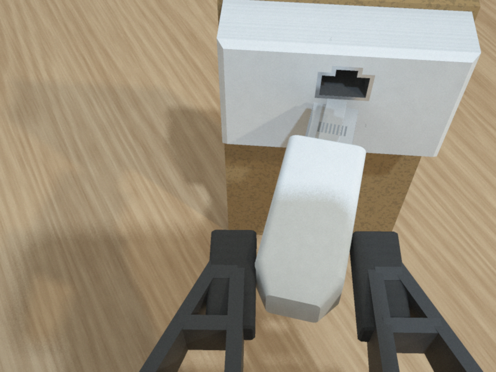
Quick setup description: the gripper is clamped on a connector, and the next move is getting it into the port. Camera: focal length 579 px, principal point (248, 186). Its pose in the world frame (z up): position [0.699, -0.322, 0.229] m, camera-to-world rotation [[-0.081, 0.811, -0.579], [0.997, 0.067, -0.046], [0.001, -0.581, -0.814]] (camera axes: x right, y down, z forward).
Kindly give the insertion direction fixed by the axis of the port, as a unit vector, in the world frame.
[-1.00, 0.00, 0.00]

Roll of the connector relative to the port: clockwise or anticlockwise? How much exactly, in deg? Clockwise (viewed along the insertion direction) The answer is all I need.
anticlockwise, 1°

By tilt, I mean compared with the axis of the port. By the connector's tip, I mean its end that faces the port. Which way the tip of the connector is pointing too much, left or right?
It points too much to the right.

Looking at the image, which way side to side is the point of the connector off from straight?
Right

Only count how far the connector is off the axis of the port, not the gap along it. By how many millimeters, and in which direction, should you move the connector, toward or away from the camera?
6.3 mm toward the camera

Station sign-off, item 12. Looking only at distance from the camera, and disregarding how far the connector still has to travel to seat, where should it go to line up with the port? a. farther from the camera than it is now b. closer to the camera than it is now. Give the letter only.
b

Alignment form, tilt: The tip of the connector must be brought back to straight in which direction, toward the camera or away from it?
The tip must be brought back 2° toward the camera.

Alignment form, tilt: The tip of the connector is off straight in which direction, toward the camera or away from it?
The tip is off straight by 2° away from the camera.

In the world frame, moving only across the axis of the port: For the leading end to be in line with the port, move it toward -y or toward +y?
+y

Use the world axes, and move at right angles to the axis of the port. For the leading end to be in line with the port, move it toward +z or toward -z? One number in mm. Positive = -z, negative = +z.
-6.5

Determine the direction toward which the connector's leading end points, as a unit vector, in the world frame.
[-0.99, 0.16, -0.01]

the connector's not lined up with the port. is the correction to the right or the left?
to the right

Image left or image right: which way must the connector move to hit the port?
Image right
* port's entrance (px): (344, 86)
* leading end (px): (334, 114)
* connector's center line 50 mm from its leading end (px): (297, 283)
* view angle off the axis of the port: 45°
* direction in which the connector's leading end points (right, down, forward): [0.24, -0.78, 0.57]
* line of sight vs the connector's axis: 46°
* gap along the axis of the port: 3.6 mm
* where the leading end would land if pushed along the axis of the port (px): (334, 104)
